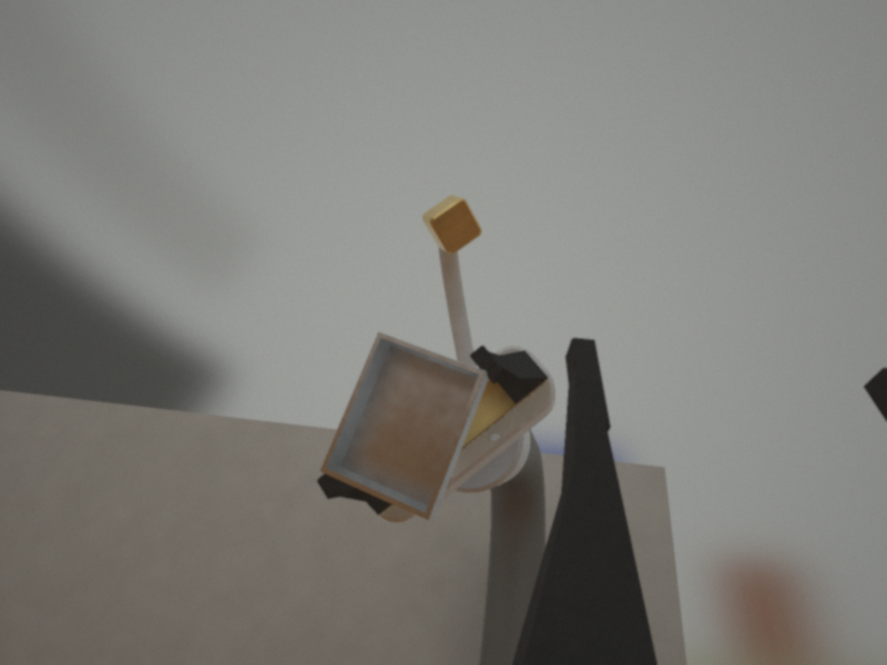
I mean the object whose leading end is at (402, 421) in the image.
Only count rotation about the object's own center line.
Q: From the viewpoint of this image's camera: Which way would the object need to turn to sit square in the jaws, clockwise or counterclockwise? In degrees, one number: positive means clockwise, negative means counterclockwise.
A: 30
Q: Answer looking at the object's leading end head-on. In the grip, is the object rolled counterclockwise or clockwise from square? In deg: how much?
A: Counterclockwise, 30 degrees
